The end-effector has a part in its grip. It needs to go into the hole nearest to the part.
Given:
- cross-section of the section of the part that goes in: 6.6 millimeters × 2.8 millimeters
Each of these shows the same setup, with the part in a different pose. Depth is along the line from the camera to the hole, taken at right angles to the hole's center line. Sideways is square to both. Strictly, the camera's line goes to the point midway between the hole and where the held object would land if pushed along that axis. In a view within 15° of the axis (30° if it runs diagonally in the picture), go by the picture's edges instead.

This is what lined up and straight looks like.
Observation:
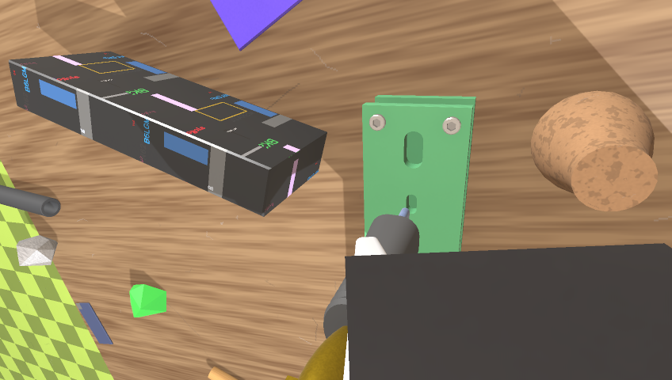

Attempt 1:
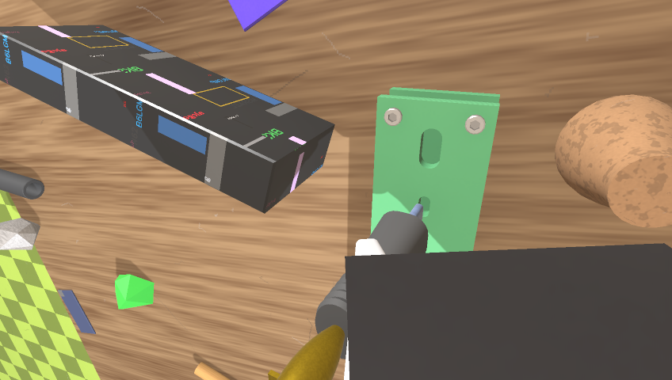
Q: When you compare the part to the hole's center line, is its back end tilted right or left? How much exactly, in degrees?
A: 6° left
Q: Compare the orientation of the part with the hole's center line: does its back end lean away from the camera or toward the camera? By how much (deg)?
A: 5° away
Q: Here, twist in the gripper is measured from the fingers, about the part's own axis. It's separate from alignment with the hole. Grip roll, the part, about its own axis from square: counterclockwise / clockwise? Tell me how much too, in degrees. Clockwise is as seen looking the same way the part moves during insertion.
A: 3° clockwise
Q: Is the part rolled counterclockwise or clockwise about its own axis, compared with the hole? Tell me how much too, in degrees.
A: 0°
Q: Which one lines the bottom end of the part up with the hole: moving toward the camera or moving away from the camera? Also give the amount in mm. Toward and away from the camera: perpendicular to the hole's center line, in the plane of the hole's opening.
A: 1.0 mm toward
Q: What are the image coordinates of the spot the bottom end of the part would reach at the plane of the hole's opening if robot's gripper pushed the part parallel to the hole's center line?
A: [420, 208]
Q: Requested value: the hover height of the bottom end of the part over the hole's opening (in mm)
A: 3.0

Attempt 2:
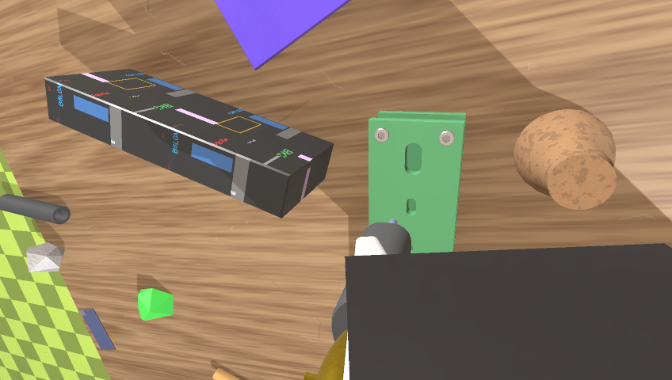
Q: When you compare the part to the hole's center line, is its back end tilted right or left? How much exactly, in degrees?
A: 3° right
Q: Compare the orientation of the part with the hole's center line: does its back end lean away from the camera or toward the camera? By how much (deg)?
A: 5° toward
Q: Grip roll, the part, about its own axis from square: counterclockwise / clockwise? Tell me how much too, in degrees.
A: 0°
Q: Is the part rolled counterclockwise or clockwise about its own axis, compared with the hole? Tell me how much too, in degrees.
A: 0°
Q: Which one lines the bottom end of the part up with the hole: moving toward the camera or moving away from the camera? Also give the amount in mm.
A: 2.5 mm away
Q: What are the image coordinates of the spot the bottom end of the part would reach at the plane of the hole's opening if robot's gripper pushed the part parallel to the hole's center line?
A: [406, 198]
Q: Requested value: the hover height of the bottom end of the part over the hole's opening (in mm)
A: 25.6

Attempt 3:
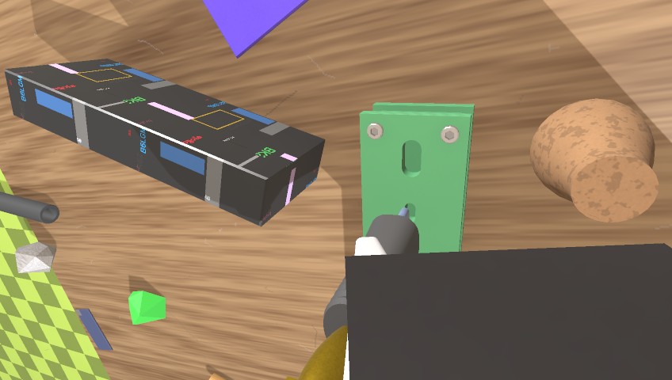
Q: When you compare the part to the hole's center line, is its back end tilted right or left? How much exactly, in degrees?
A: 0°
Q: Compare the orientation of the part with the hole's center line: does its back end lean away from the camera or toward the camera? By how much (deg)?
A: 0°
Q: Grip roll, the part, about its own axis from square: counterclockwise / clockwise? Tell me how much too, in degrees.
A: 4° counterclockwise
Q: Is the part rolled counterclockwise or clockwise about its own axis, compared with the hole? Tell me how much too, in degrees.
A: 3° counterclockwise
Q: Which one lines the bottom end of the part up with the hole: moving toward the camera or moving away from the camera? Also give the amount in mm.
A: 2.1 mm away
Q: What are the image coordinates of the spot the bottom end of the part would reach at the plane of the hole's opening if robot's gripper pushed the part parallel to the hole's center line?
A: [410, 207]
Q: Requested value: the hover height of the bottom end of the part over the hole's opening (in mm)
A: 7.3

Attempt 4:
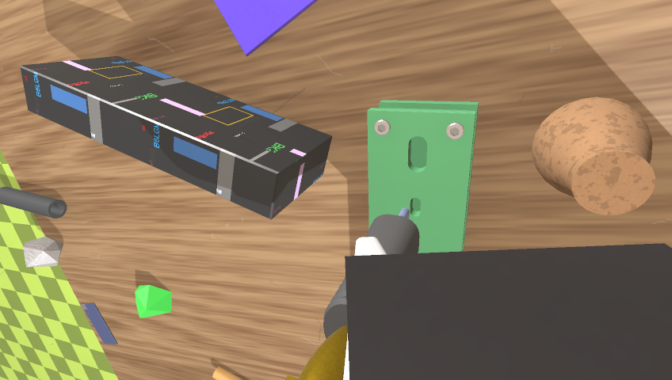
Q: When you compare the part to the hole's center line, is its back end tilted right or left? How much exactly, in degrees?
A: 0°
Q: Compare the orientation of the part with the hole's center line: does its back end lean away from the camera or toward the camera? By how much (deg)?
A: 0°
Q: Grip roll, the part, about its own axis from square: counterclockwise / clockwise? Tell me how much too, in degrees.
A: 0°
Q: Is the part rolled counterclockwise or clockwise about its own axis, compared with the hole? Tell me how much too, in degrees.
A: 0°
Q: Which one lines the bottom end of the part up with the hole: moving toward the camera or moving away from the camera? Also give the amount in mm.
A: 1.9 mm away
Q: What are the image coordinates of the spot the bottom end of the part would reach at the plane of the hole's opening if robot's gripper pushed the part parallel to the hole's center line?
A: [413, 200]
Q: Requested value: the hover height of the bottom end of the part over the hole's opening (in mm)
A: 12.5

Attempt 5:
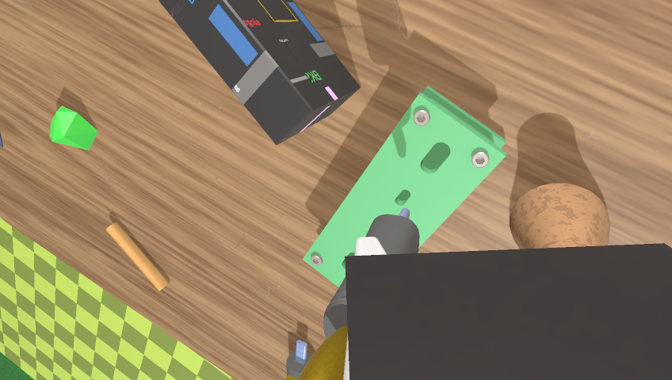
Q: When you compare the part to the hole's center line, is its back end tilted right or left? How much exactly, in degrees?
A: 0°
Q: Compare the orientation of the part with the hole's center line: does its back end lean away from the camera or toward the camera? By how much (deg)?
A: 0°
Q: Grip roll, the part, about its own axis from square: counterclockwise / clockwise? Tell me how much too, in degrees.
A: 0°
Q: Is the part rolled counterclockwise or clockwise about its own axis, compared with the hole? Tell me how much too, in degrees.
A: 34° counterclockwise
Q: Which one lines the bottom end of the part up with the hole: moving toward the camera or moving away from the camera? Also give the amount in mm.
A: 3.3 mm away
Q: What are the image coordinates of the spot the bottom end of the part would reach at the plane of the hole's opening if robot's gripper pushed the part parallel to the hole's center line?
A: [415, 195]
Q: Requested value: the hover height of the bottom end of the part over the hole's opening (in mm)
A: 17.5

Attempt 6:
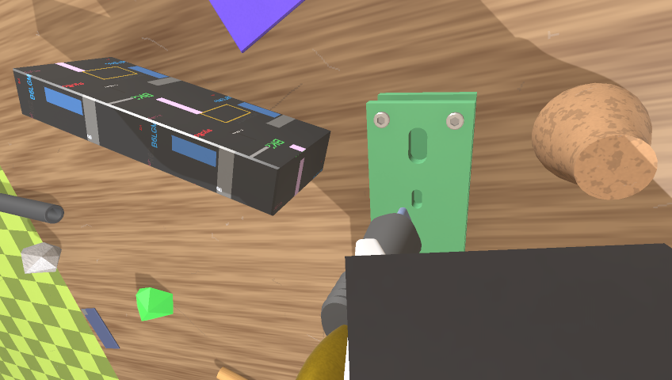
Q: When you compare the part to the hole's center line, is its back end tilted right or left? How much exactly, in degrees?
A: 1° left
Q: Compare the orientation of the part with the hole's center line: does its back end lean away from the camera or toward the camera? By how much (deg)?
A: 0°
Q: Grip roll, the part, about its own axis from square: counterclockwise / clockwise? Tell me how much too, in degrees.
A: 24° counterclockwise
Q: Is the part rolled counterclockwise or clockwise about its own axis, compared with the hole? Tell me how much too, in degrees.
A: 23° counterclockwise
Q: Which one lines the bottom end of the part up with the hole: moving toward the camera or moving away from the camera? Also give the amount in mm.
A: 0.4 mm toward
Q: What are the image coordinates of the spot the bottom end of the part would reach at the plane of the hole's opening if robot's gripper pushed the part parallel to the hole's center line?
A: [412, 198]
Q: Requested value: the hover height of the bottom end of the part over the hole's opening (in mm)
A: 13.5
